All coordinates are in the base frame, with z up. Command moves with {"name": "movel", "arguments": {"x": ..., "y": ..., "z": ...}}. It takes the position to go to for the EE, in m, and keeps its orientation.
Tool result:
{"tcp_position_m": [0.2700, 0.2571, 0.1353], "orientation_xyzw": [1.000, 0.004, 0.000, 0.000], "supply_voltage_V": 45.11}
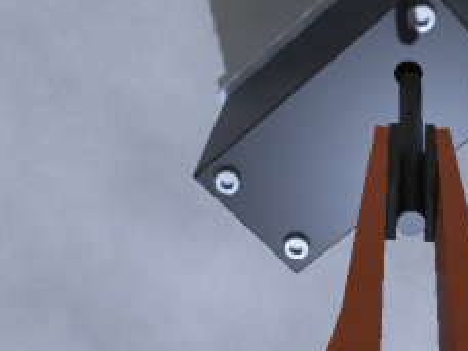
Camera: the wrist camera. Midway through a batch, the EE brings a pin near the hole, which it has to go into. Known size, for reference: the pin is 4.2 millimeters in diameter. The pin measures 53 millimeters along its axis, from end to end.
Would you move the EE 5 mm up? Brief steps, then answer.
Now at [0.2700, 0.2571, 0.1353]
Move by [0.0000, 0.0000, 0.0050]
x: 0.2700 + 0.0000 = 0.2700
y: 0.2571 + 0.0000 = 0.2571
z: 0.1353 + 0.0050 = 0.1403
So: {"name": "movel", "arguments": {"x": 0.2700, "y": 0.2571, "z": 0.1403}}
